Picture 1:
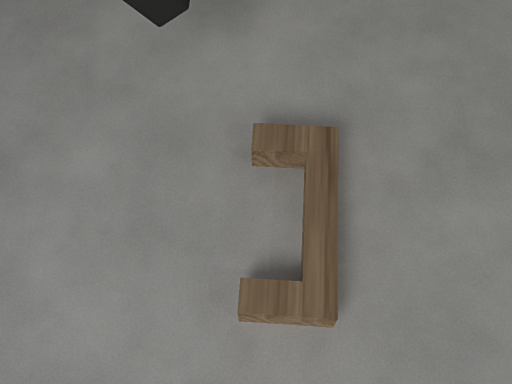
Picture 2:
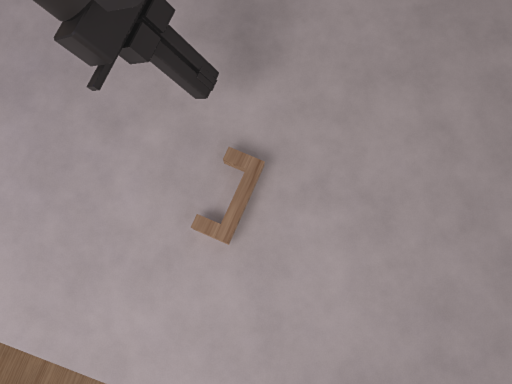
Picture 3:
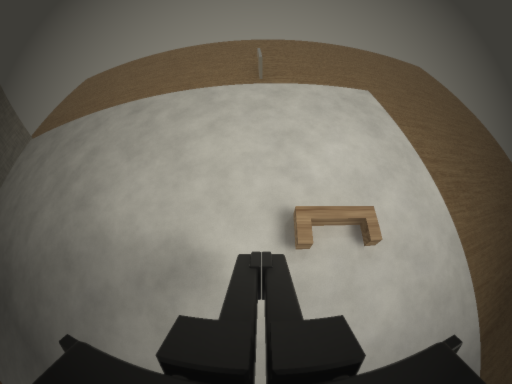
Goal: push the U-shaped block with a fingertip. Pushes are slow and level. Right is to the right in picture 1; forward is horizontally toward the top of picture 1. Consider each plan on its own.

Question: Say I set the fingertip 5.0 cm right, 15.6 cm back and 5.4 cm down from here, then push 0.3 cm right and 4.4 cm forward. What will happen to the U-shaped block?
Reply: It slides along with almost no turn.

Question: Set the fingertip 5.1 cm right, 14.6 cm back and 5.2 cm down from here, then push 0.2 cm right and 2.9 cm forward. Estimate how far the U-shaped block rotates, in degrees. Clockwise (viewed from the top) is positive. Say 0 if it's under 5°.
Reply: 0

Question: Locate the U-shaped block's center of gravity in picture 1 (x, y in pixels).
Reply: (303, 220)

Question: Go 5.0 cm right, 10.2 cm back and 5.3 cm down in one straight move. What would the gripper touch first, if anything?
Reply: The U-shaped block

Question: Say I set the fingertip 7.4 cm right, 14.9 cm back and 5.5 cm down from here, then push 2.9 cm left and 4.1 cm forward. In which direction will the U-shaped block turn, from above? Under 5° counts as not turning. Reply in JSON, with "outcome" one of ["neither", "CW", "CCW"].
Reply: {"outcome": "CW"}

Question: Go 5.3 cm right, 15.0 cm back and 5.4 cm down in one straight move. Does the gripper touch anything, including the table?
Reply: Yes

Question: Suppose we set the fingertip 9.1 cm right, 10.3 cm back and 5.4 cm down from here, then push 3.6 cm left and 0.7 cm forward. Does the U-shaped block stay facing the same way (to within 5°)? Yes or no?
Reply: No

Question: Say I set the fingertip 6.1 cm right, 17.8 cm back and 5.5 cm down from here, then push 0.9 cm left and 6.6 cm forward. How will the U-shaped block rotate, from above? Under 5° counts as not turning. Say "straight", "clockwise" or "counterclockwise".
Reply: straight

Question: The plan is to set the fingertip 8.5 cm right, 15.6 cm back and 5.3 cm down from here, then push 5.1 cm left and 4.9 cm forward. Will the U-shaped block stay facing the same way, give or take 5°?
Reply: No.

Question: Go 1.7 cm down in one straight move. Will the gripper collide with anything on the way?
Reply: No

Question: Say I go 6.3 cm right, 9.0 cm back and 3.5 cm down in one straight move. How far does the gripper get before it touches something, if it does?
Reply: All the way

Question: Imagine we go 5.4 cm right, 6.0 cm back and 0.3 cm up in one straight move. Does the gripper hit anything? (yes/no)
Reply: no
